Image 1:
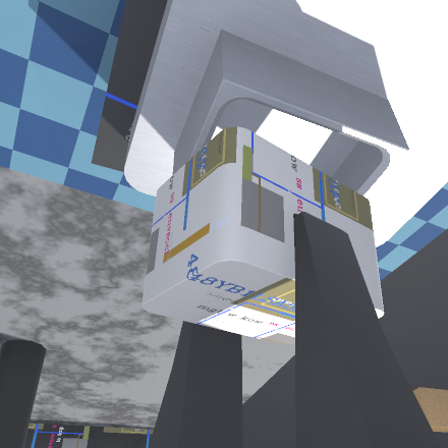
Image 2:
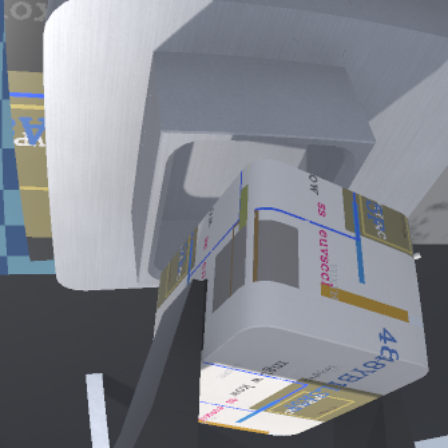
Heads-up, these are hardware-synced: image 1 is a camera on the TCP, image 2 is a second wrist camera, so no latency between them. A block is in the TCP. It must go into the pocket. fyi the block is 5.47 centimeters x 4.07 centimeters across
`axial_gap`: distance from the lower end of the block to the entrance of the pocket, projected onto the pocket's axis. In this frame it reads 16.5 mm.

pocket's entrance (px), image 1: (286, 177)
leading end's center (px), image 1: (265, 199)
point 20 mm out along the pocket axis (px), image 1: (292, 221)
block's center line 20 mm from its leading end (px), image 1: (265, 258)
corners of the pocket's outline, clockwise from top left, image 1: (231, 97), (391, 156), (324, 234), (185, 198)
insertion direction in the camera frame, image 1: [-0.08, -0.79, 0.61]
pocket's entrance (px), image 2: (242, 221)
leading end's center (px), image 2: (275, 251)
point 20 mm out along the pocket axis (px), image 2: (256, 286)
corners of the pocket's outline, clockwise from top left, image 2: (178, 145), (354, 153), (286, 273), (152, 278)
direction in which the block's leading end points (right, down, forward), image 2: [0.00, -0.89, 0.46]
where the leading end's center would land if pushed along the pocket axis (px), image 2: (262, 196)
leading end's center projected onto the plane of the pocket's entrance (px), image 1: (261, 162)
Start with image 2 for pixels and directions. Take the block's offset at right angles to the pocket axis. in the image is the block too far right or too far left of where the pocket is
too far right
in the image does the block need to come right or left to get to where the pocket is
left
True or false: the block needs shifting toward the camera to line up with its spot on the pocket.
False
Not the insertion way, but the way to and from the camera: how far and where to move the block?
8.8 mm farther from the camera
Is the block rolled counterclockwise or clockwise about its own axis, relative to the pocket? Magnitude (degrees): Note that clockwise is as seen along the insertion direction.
15° clockwise
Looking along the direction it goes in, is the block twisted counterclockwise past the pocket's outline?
No.
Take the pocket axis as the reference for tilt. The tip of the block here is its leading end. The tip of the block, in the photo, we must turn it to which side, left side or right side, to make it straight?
left
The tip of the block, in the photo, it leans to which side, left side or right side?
right
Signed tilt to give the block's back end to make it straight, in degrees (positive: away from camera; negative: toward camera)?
+4°
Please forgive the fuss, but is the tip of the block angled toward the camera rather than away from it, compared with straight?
No
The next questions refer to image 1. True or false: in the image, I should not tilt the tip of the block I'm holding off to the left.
False
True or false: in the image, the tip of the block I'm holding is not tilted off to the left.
True
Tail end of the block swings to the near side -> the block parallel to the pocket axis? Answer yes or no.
yes
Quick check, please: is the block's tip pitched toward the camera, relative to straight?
Yes
